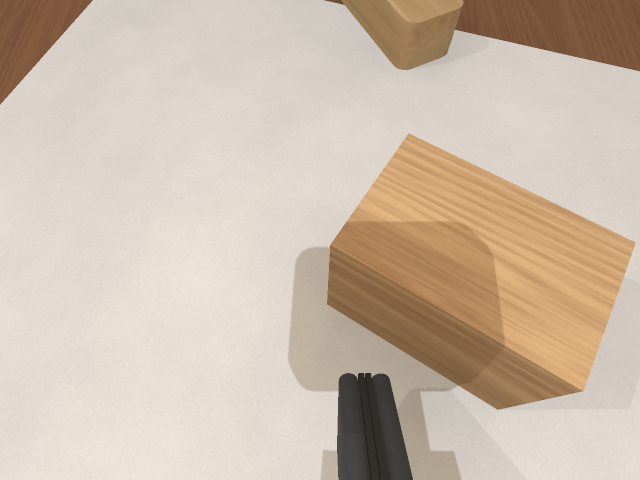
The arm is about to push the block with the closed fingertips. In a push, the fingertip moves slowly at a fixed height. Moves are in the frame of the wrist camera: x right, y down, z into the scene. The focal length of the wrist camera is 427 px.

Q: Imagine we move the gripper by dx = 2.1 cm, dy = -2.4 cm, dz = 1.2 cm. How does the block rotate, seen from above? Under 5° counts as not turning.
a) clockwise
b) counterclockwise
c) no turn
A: c

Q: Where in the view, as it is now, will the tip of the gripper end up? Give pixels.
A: [437, 302]

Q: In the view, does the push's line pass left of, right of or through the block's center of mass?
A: Through it

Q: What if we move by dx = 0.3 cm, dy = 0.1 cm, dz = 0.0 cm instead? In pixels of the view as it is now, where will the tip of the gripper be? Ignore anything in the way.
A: [376, 417]

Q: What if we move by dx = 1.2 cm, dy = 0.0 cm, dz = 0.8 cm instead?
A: [408, 400]
